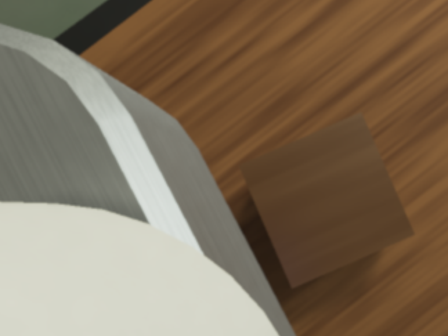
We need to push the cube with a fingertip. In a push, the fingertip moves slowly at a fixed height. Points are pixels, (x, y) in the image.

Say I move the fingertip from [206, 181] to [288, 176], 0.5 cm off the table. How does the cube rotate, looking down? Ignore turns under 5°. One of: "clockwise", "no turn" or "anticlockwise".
clockwise
